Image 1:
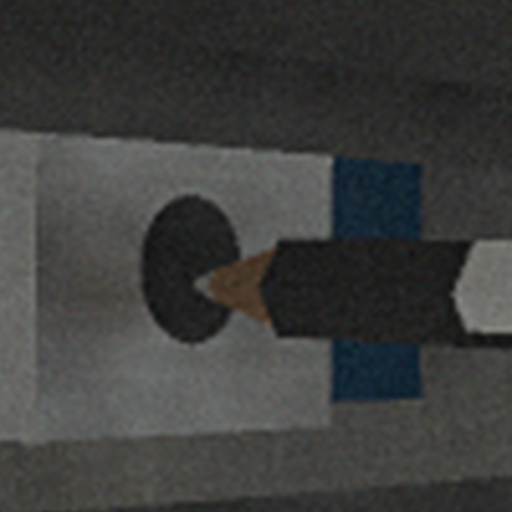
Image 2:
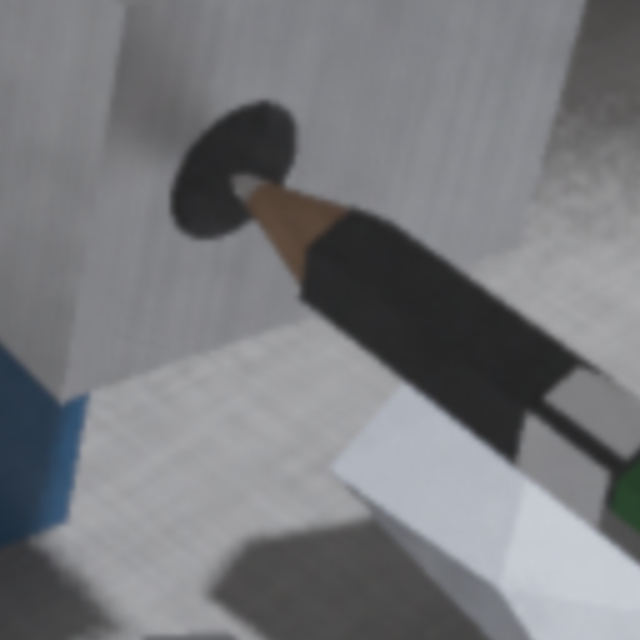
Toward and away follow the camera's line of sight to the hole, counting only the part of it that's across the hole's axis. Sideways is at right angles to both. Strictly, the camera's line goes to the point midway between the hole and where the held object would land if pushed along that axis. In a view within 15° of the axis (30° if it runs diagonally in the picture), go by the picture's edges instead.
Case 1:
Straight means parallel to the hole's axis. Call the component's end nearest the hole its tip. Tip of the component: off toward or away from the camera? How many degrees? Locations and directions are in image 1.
Away, 4°

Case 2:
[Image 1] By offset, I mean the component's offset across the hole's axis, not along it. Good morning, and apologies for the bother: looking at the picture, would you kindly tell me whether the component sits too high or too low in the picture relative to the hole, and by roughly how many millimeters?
Too low, by 1 mm

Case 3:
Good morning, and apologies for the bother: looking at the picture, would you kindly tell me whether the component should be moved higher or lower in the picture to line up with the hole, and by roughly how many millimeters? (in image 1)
Higher, by 1 mm

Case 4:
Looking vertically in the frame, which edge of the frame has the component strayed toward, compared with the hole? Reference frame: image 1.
The bottom edge

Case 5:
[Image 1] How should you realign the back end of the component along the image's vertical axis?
Tilt it up
